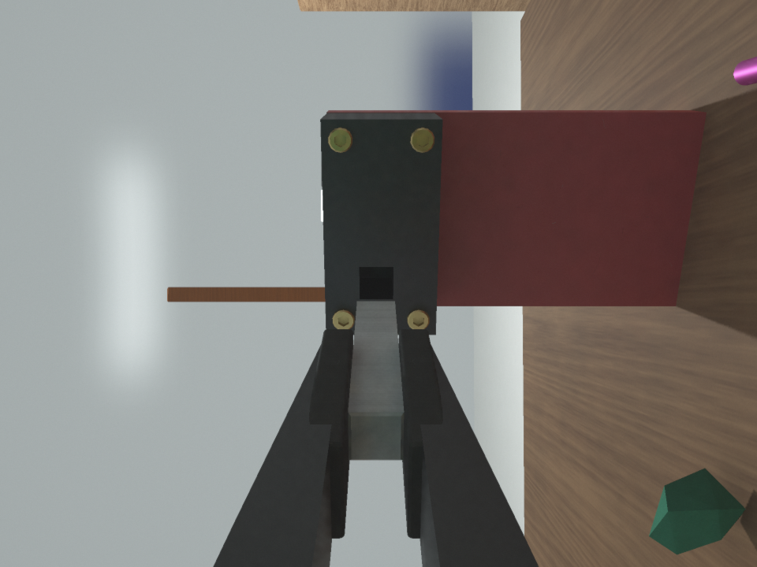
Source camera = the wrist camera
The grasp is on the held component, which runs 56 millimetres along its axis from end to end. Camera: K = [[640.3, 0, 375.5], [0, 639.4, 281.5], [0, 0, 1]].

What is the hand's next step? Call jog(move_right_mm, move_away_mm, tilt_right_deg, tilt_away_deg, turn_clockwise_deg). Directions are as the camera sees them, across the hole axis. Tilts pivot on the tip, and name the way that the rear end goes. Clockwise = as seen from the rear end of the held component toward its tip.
jog(0.1, 0.1, 0, 0, 0)
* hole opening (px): [376, 283]
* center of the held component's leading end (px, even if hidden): [376, 318]
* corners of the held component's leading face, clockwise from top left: [359, 302], [392, 302], [392, 333], [359, 333]
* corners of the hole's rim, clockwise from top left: [359, 267], [393, 267], [393, 299], [359, 299]
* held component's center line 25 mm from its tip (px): [376, 360]
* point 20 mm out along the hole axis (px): [376, 307]
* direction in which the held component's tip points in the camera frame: [0.00, -0.32, 0.95]
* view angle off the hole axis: 19°
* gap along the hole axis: 28.1 mm
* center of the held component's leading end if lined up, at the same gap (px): [376, 318]
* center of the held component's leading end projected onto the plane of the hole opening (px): [376, 283]
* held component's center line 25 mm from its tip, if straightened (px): [376, 360]
